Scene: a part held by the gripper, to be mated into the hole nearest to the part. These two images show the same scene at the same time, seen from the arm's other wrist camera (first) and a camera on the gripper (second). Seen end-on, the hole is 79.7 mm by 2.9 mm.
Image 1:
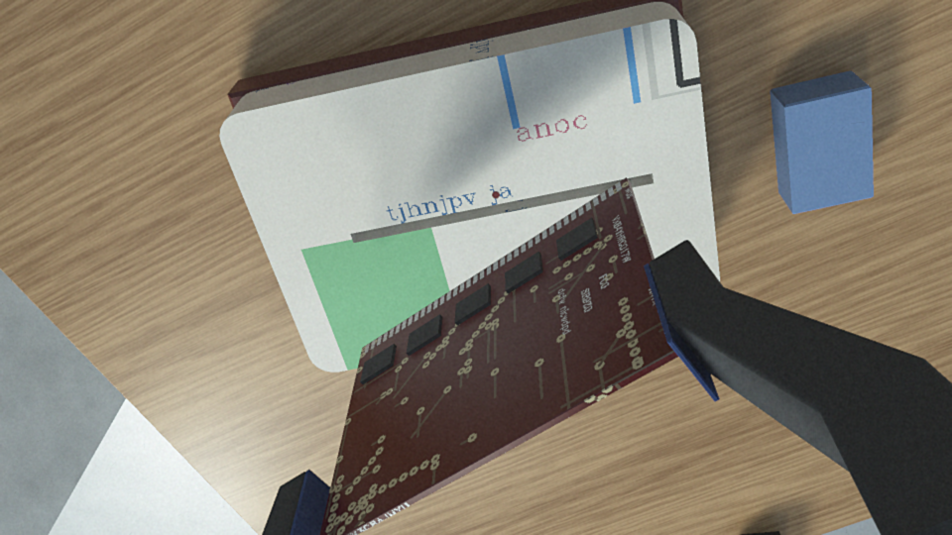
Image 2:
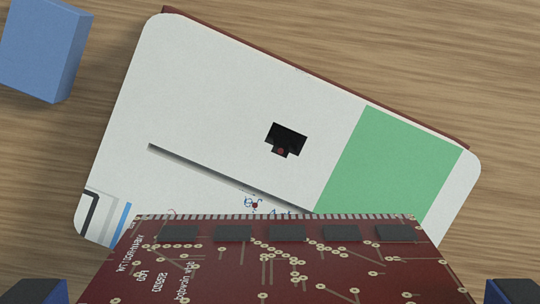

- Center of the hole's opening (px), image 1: (499, 209)
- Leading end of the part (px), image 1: (488, 269)
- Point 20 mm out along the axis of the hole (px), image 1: (500, 246)
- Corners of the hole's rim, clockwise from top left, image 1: (352, 233), (650, 173), (651, 183), (355, 242)
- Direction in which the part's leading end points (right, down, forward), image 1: [0.01, -0.51, 0.86]
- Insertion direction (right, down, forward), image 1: [0.00, -0.51, 0.86]
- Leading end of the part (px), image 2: (274, 216)
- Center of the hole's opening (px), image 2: (260, 194)
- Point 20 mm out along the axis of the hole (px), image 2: (258, 217)
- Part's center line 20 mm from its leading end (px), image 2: (275, 248)
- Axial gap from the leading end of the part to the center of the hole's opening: 23 mm
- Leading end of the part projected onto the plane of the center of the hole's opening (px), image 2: (274, 189)
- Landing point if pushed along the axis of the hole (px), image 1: (488, 224)

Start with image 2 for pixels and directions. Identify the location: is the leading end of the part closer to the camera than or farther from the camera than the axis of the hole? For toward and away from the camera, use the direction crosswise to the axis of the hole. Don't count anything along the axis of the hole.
Closer

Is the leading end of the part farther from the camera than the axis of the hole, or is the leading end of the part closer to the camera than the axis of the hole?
Closer

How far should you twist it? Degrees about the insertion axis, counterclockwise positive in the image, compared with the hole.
-24

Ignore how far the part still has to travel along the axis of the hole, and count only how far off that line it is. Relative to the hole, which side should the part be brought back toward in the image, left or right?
Left

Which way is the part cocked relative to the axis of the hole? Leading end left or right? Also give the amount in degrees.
0°
